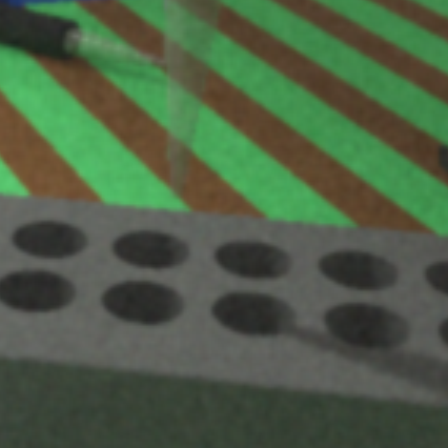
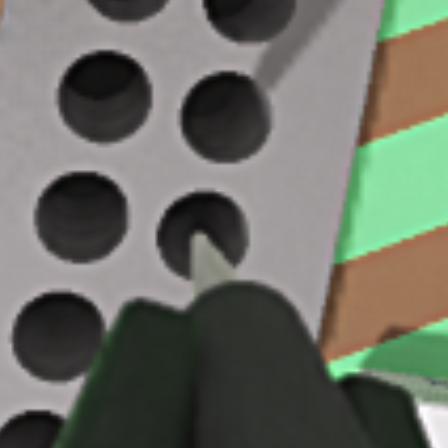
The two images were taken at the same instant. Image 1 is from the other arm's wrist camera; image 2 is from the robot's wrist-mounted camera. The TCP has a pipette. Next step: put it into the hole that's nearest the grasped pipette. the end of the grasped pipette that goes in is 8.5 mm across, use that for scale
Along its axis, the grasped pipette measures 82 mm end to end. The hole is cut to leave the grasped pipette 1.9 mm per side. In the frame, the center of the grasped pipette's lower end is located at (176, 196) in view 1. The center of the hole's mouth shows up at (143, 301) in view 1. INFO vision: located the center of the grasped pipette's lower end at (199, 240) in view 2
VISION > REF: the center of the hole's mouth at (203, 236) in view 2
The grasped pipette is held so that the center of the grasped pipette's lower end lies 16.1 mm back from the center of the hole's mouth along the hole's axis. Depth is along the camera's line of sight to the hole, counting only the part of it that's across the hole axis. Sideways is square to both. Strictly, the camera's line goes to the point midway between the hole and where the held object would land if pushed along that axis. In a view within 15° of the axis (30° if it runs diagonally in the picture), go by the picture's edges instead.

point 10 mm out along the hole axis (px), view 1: (147, 241)
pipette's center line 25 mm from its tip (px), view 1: (189, 30)
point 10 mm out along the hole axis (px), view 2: (211, 258)
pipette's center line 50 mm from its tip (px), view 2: (262, 412)
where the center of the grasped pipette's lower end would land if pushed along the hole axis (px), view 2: (186, 206)
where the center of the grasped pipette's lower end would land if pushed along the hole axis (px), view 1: (169, 294)
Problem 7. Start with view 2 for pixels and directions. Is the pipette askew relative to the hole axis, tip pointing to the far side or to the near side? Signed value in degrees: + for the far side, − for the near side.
0.0
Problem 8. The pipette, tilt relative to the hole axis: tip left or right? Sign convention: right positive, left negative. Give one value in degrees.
0.0
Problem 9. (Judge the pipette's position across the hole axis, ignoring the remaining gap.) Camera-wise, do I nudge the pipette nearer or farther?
farther
